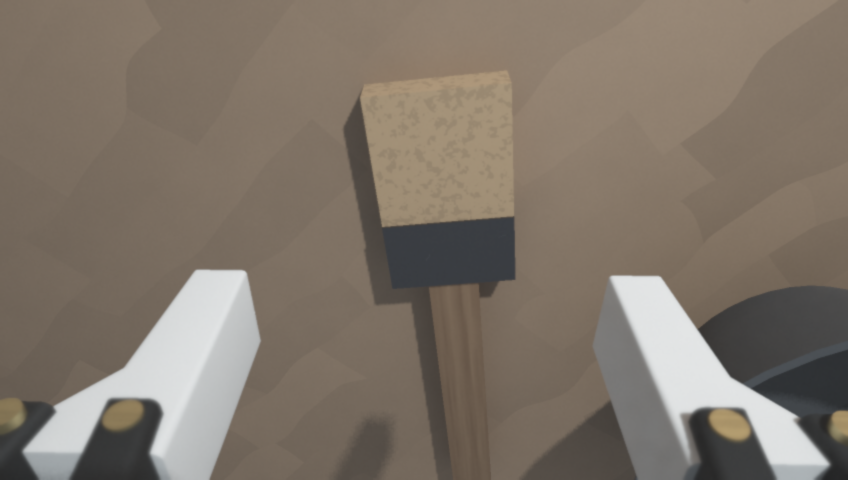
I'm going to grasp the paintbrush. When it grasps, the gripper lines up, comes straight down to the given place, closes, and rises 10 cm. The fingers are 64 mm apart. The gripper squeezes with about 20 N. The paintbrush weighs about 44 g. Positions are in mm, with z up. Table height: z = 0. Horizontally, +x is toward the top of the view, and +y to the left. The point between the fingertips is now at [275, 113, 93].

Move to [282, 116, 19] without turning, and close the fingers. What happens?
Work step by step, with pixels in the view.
Open fingertips: [309, 123] and [531, 125]
Their height above the table: 19 mm
Way in: clear.
Between the pads: nothing. They close 7 mm short of it.
Answer: The fingers miss it, and close on air.
